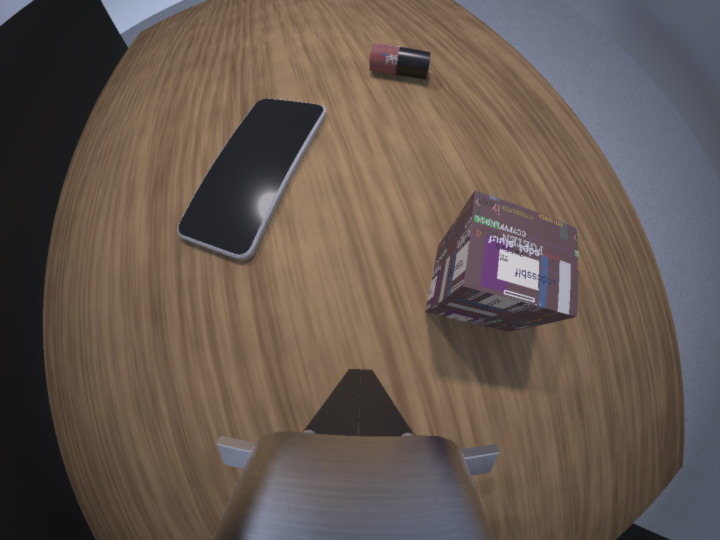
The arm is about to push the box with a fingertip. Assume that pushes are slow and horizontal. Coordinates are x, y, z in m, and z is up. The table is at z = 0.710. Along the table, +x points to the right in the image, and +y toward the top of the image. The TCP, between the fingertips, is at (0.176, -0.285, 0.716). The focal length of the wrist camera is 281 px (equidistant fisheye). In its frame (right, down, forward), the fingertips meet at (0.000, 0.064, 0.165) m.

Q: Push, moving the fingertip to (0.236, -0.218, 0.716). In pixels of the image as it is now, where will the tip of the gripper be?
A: (448, 269)

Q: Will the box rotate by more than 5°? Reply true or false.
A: true
